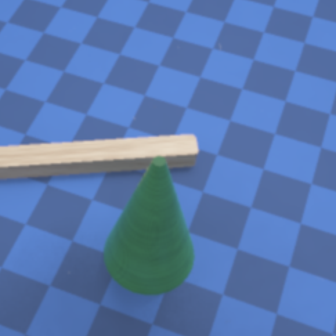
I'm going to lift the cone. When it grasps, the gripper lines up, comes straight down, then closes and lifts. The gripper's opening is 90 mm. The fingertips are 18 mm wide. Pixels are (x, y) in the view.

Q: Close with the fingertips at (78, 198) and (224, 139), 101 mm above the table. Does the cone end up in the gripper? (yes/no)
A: yes
